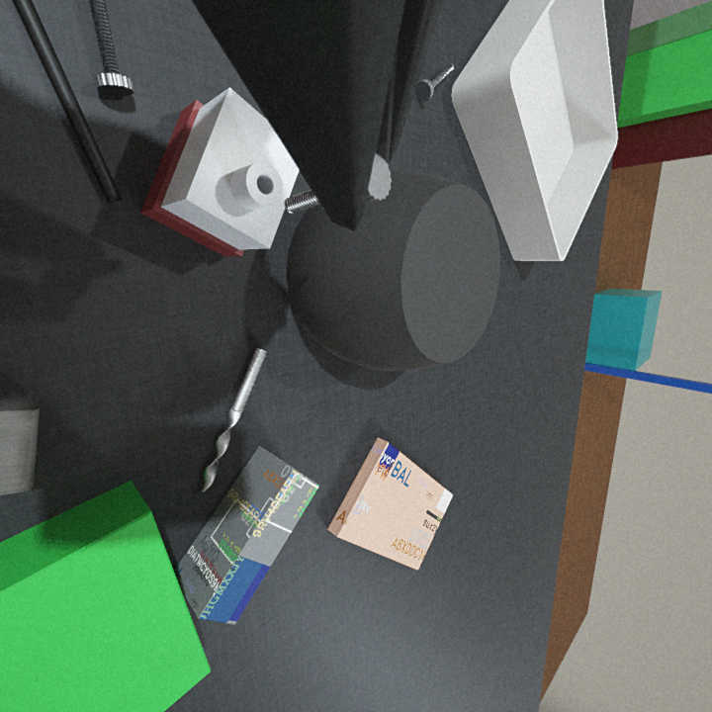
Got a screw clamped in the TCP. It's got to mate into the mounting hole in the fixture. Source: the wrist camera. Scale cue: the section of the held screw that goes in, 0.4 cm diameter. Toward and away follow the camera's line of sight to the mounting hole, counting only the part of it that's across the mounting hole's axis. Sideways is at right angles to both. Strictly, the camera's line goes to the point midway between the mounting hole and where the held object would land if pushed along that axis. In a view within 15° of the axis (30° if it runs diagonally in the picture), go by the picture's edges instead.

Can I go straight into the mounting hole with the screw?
No. Swing the screw's back end 5° down in the image and 6° towards the camera, pivoting on its tip. Move the screw 0.006 m up in the image and 0.003 m away from the camera. Then push it straight in.
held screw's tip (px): (289, 205)
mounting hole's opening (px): (265, 184)
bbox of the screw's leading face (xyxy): [283, 197, 295, 213]
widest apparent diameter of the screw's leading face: 16 px
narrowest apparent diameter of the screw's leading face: 11 px
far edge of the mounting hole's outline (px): (272, 182)
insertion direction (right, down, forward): [-0.68, -0.18, 0.71]
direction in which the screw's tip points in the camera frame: [-0.73, -0.06, 0.68]
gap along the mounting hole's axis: 0.014 m
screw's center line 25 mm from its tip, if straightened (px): (355, 193)
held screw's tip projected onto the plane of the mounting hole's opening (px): (262, 210)
